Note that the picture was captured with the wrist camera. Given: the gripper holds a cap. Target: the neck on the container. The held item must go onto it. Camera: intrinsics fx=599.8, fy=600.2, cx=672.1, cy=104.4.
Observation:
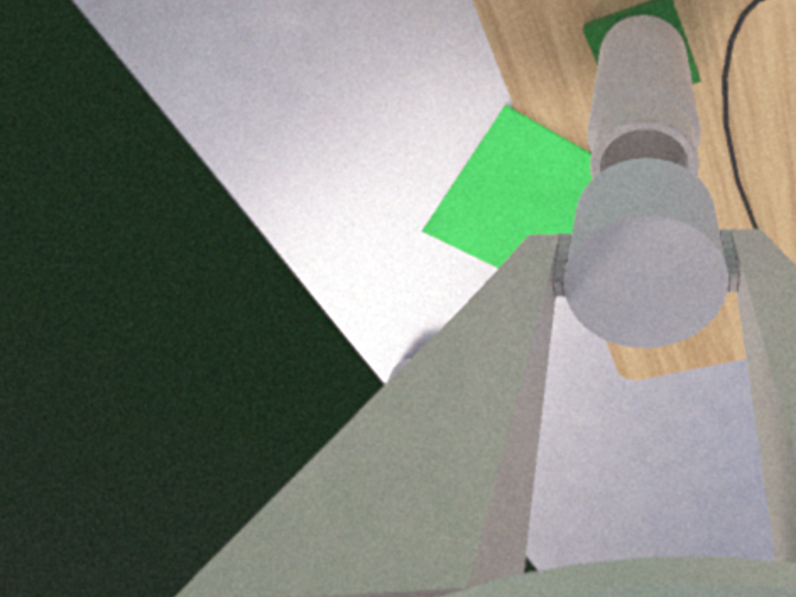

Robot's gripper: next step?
Swing the cap's tail end 3.1° away from the camera, pivoting on its leading end. Then slide it straight on.
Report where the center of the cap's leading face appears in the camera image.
(645,219)
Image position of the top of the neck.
(644,168)
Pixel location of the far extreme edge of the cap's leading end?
(646,275)
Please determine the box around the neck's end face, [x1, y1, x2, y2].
[592, 122, 696, 211]
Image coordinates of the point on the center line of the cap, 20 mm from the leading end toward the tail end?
(646,277)
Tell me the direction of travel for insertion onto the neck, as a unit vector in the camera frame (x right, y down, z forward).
[-0.05, -0.44, 0.90]
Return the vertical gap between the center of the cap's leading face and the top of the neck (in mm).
21.4 mm
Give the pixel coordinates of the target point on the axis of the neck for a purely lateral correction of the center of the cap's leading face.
(645,219)
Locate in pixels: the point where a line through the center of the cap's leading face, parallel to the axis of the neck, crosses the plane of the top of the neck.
(645,168)
